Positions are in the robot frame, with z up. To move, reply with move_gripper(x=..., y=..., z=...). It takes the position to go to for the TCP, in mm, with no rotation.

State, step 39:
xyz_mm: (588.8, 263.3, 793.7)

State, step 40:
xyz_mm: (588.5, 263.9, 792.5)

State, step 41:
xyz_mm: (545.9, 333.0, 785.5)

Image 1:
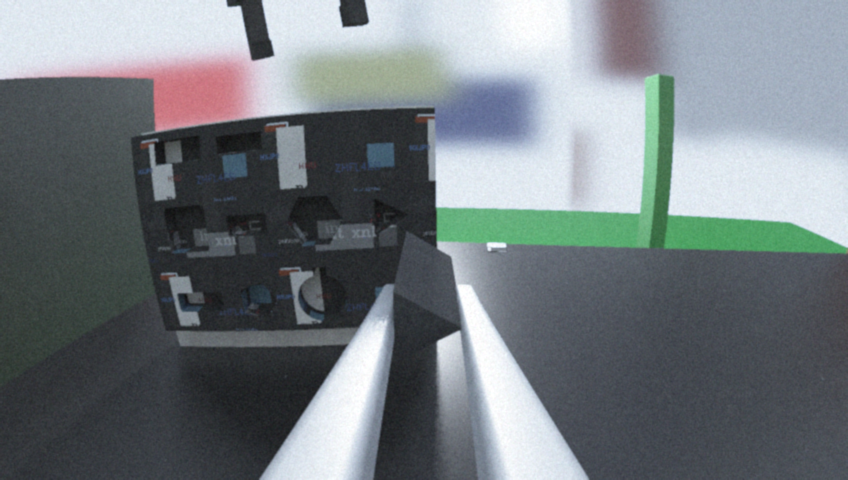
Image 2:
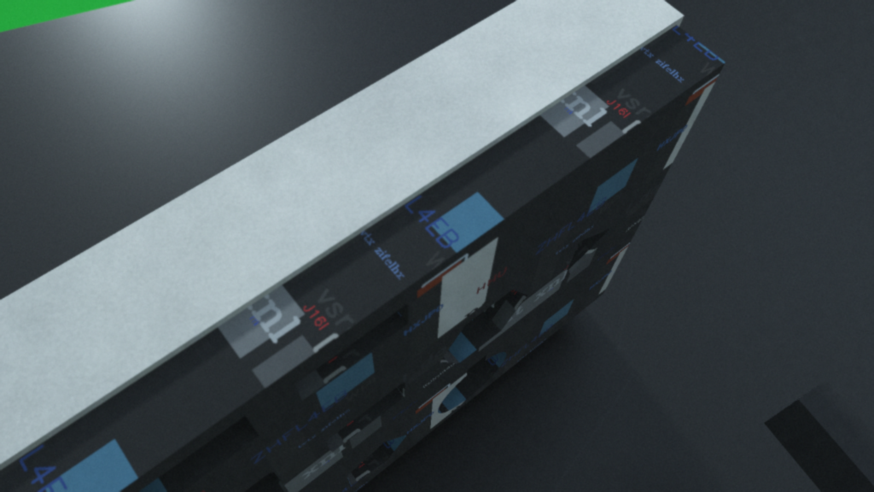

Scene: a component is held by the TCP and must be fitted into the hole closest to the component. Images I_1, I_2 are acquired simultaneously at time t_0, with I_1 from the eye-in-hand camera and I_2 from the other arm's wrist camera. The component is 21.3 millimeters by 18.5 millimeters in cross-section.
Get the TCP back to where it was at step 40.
move_gripper(x=588.5, y=263.9, z=792.5)
